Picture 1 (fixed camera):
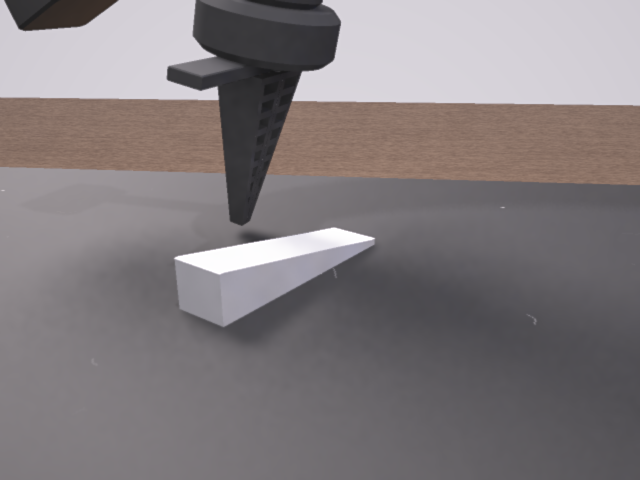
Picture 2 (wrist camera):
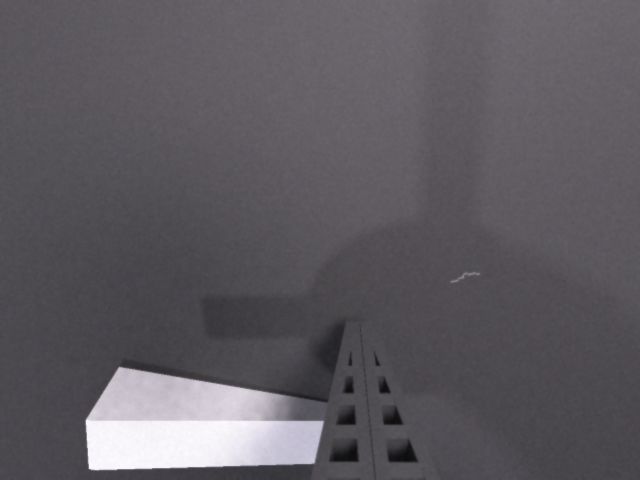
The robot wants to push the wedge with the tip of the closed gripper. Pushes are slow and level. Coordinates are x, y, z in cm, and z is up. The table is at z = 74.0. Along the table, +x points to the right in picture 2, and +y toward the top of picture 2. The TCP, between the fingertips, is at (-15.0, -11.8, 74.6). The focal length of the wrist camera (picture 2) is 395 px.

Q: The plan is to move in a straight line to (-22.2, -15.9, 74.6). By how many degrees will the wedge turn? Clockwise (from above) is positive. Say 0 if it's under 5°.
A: -21

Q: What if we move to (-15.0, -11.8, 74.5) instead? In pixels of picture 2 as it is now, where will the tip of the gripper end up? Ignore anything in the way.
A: (358, 326)

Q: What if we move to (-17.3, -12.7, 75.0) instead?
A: (286, 359)
